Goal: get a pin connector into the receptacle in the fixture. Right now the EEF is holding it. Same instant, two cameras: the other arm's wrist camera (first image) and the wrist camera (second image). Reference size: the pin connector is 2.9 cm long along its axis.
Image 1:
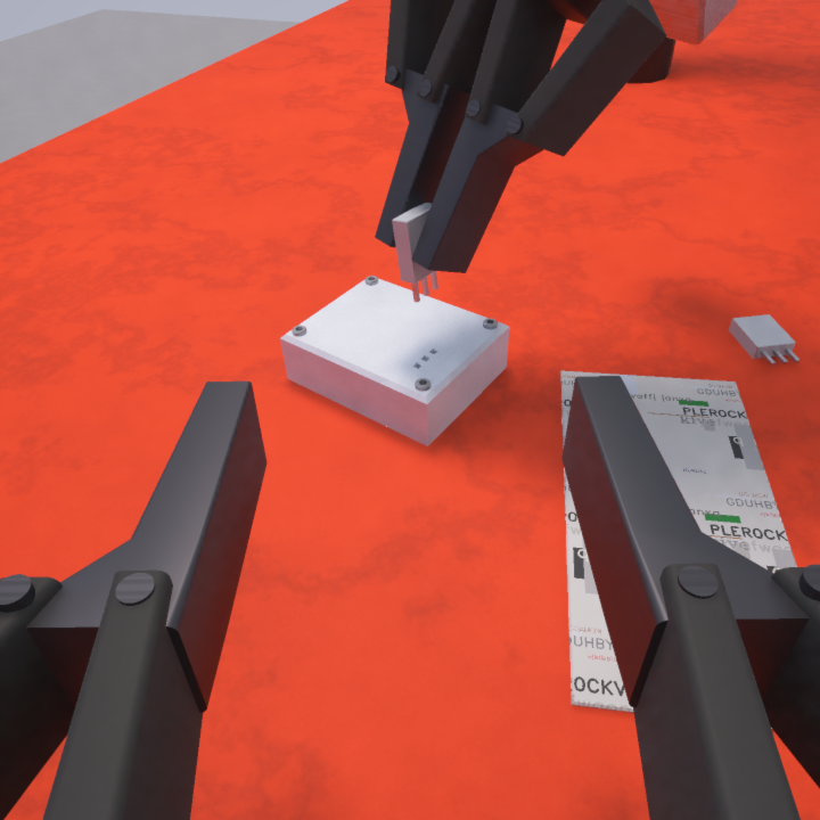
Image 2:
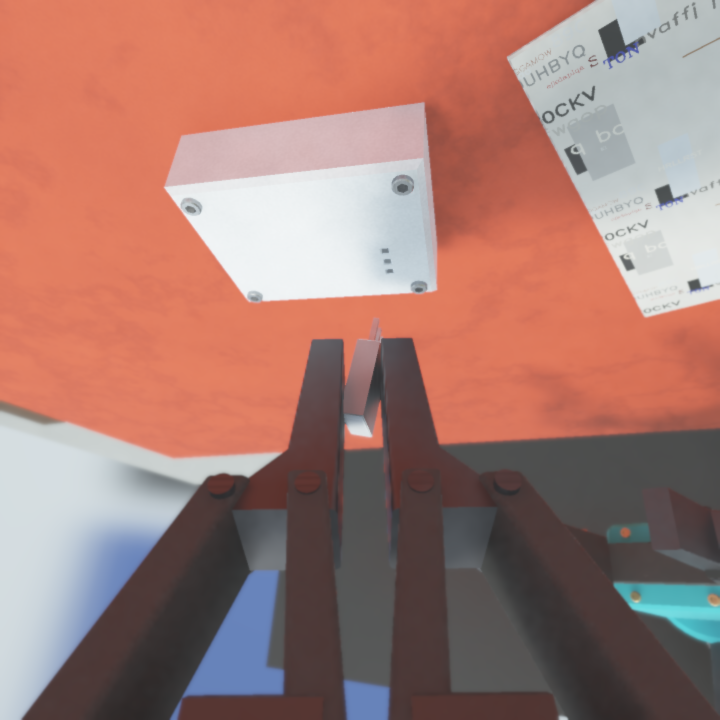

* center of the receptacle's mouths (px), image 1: (425, 358)
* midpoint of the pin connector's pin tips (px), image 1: (426, 294)
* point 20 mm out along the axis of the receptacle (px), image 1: (424, 311)
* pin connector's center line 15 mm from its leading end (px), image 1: (420, 253)
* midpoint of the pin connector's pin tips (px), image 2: (378, 328)
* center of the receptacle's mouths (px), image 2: (387, 261)
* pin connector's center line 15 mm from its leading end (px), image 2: (367, 376)
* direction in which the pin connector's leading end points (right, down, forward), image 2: [0.22, -0.88, 0.42]
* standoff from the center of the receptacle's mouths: 0.0250 m
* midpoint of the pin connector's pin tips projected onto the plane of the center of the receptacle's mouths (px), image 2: (383, 257)
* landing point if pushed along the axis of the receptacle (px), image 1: (427, 354)
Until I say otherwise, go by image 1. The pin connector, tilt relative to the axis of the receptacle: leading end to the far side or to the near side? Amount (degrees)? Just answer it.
6.1° to the near side
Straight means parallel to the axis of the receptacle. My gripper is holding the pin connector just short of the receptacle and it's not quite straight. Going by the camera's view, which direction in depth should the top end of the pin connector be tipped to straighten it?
Toward the camera
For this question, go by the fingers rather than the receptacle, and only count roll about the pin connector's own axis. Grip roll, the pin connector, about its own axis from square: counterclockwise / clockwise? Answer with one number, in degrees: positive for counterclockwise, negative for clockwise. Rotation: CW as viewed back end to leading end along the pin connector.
8.8
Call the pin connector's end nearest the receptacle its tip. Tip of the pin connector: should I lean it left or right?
Left.
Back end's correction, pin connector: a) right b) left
a
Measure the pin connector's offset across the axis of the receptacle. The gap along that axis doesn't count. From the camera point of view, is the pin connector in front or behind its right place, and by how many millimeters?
Behind, 2.5 mm
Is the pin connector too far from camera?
Yes
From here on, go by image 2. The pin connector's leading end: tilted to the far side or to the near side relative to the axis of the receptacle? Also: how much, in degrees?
0.2° to the near side
